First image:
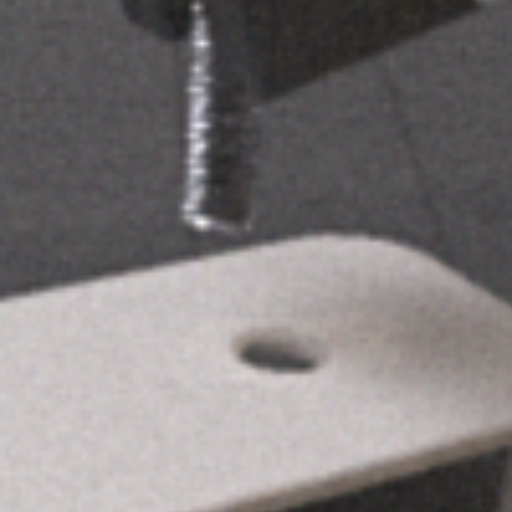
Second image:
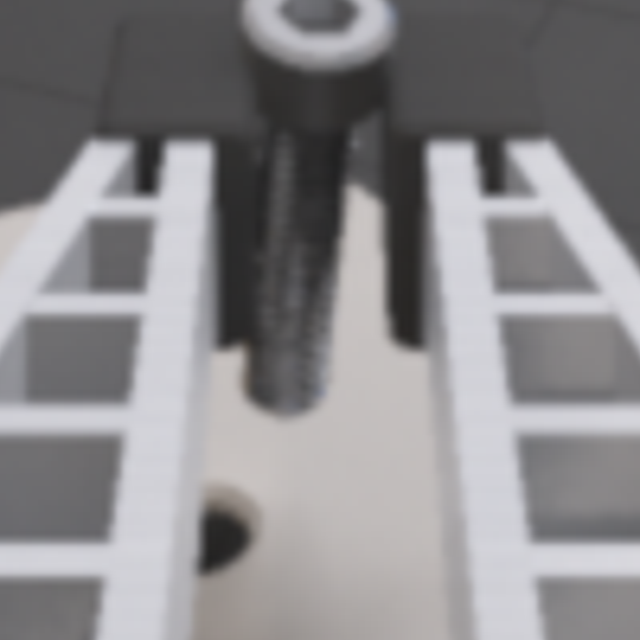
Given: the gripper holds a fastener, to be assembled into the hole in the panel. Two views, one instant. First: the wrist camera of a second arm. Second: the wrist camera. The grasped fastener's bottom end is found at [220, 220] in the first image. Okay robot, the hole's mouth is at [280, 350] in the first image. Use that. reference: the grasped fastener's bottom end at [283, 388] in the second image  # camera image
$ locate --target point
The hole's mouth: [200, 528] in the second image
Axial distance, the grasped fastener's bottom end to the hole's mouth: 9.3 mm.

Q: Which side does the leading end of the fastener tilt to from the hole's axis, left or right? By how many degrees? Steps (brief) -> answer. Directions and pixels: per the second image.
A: Leading end at [283, 388]
30 mm back along its center line: [316, 41]
If it were straight, that would be at [245, 28]
The difference has a component of 68.3 px right
At about 16.38 px/mm, that's 68.3 / 16.38 = 4.2 mm
Its upper end leans asin(4.2 / 30) = 8° that way, so its leading end points left
Answer: 8 degrees left

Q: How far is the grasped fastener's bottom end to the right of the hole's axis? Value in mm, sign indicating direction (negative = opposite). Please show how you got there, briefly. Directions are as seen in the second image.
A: Leading end at [283, 388], hole at [200, 528]
Gap along the axis ≈ 9.3 mm
Pushed straight in, it lands at [294, 488]
Its miss has a component of 97.7 px right
Scale that way ≈ 14.74 px/mm
Offset = 97.7 / 14.74 = 6.6 mm
Answer: 6.6

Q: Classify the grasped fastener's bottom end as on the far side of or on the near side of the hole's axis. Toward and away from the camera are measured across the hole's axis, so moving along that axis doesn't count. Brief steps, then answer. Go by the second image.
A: The second image: leading end at [283, 388], hole at [200, 528]
The first image: leading end at [220, 220], hole at [280, 350]
Let g be the gap along the axis, d the offset away from the second image's camera, and s the offset to the right in the second image
s ≈ 6.6 mm
In the second image it looks 8.2 mm out along the axis: 0.7 g + 0.72 d - 0.02 s = 8.2
In the first image it looks 10.0 mm out along the axis: 0.9 g - 0.27 d + 0.35 s = 10.0
Solving: g = 9.3 mm, d = 2.5 mm
Answer: Far side

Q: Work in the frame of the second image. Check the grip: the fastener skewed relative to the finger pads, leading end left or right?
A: Left

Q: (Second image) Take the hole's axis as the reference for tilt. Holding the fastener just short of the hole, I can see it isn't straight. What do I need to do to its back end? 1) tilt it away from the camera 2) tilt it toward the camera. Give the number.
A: 1

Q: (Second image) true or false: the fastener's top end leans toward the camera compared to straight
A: true
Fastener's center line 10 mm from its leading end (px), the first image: [227, 101]
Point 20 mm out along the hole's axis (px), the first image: [305, 123]
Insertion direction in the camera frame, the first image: [-0.08, 0.88, 0.47]
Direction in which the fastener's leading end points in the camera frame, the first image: [-0.05, 0.94, 0.33]
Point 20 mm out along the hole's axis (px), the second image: [171, 306]
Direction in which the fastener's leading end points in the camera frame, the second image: [-0.07, 0.82, 0.57]
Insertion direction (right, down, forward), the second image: [0.07, 0.84, 0.54]
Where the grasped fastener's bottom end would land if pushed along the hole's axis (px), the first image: [210, 322]

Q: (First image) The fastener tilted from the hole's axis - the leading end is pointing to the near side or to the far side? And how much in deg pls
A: 8 degrees to the near side

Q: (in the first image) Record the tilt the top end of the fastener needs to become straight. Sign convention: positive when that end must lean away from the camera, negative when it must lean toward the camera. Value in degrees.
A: -8°
